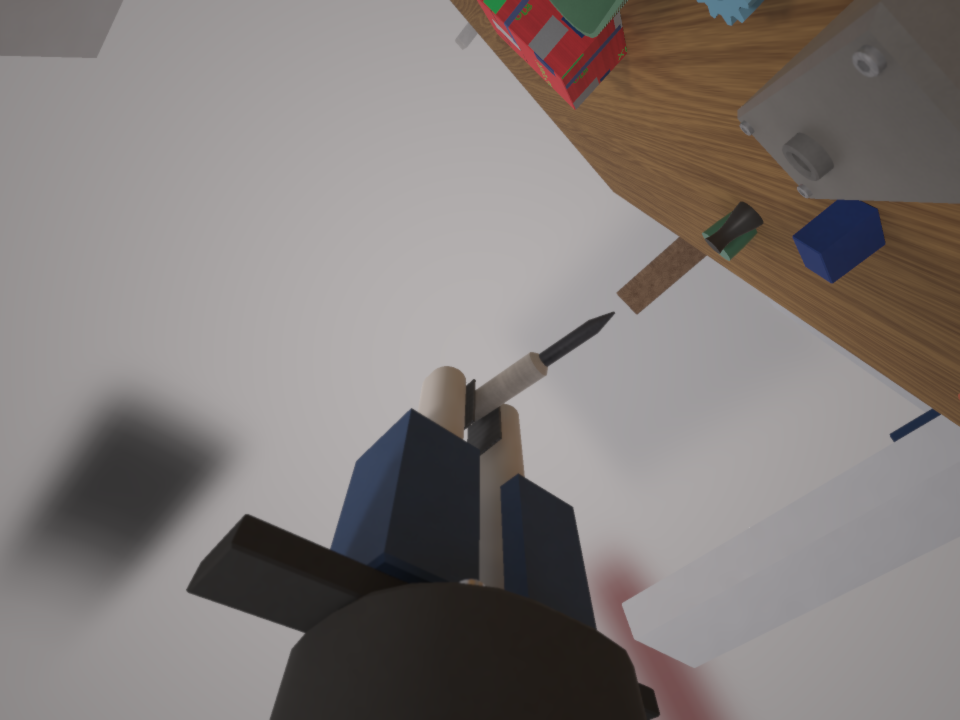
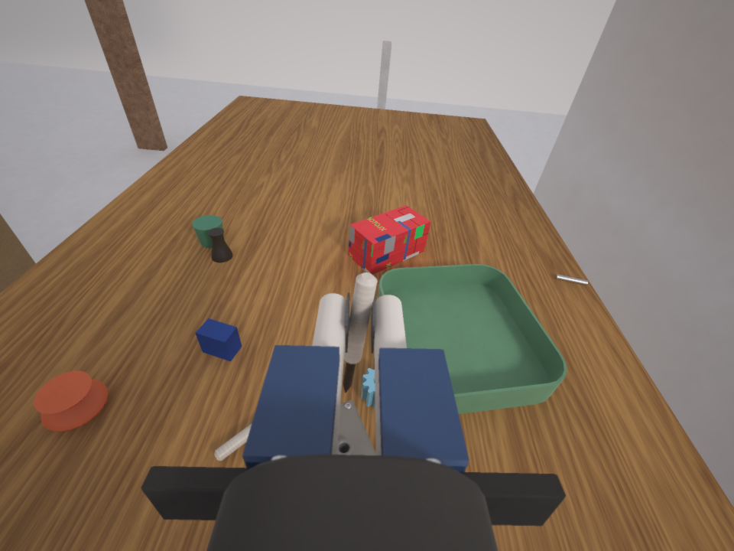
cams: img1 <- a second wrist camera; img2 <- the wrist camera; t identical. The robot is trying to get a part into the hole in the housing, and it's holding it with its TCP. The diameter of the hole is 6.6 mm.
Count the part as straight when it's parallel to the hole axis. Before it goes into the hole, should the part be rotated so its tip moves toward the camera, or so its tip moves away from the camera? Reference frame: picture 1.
It should be rotated so its tip moves toward the camera.
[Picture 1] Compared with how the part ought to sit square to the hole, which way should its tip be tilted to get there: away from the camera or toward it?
Toward it
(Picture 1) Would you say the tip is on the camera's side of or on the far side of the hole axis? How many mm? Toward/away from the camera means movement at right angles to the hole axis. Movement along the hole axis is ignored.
Camera's side, 0.3 mm
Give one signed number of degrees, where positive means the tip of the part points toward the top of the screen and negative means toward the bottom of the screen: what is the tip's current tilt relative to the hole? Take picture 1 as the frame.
-6
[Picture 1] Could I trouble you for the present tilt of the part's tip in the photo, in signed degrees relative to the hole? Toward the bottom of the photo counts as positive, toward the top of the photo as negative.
+6°
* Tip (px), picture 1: [614, 312]
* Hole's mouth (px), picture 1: [798, 164]
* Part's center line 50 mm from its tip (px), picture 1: [485, 399]
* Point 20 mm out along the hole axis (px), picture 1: [723, 226]
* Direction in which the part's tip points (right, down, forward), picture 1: [0.74, -0.54, -0.40]
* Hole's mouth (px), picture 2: [344, 447]
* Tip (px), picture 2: [345, 392]
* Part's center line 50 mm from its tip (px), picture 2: [358, 323]
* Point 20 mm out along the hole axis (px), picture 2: [343, 429]
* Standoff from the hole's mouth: 54.7 mm
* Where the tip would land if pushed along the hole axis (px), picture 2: [345, 446]
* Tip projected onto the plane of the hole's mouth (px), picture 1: [795, 160]
